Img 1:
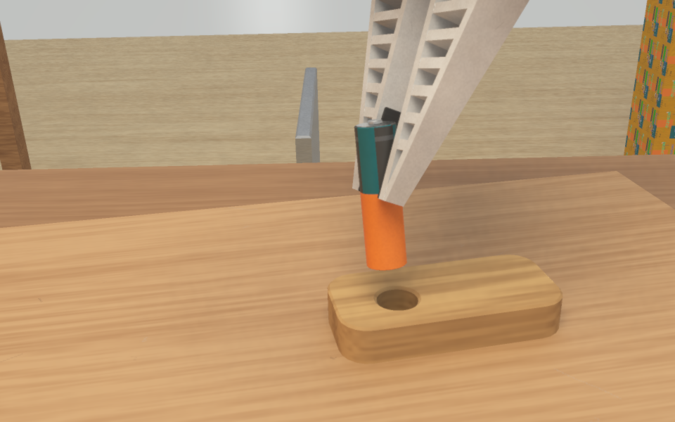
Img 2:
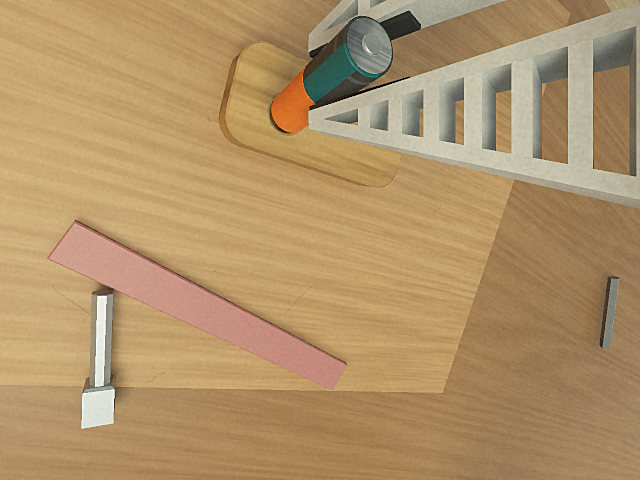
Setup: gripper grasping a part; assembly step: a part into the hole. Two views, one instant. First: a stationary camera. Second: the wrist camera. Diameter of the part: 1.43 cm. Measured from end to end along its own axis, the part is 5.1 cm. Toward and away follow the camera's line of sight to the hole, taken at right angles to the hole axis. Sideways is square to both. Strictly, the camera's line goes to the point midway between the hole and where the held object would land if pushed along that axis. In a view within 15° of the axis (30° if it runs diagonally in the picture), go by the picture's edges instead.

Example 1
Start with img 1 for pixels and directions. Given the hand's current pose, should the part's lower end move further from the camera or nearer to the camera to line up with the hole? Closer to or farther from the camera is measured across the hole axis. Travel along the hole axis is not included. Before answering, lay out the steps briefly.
Img 1: tip at (386, 264), hole at (397, 297)
Img 2: tip at (289, 112), hole at (288, 113)
Let g be the gap along the axis, d the offset away from img 1's camera, and s the offset to the right in img 1
s ≈ -3.9 mm
In img 1 it looks 11.7 mm out along the axis: 0.85 g + 0.52 d = 11.7
In img 2 it looks -0.1 mm across the axis (down is positive): -0.64 d + 0.77 s = -0.1
Solving: g = 16.5 mm, d = -4.5 mm
So: further

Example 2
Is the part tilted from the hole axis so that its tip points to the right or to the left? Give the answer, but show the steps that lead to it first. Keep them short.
Tip at (386, 264)
50 mm back along its center line: (375, 123)
If it were straight, that would be at (387, 129)
The difference has a component of 13.3 px to the left
At about 3.02 px/mm, that's 13.3 / 3.02 = 4.4 mm
Its back end leans asin(4.4 / 50) = 5° that way, so its tip points to the right
So: right

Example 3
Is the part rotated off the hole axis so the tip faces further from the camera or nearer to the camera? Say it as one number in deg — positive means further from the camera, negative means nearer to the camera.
-10

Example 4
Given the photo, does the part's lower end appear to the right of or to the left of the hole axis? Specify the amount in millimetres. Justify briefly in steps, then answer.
Tip at (386, 264), hole at (397, 297)
Gap along the axis ≈ 16.5 mm
Pushed straight in, it lands at (386, 304)
Its miss has a component of 10.7 px to the left
Scale that way ≈ 2.74 px/mm
Offset = 10.7 / 2.74 = 3.9 mm
So: 3.9 mm left
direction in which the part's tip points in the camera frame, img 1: [0.10, 0.97, 0.23]
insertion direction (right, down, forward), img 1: [0.02, 0.91, 0.41]
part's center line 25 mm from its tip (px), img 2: (321, 86)
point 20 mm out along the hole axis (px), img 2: (308, 107)
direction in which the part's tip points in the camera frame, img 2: [-0.45, 0.00, 0.89]
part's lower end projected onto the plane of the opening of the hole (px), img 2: (274, 117)
